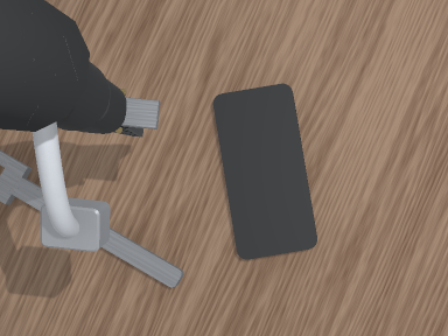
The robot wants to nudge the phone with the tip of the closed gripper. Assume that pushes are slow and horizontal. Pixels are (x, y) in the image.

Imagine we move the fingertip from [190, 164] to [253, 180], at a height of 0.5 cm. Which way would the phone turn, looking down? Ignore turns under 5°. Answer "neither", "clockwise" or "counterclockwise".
counterclockwise
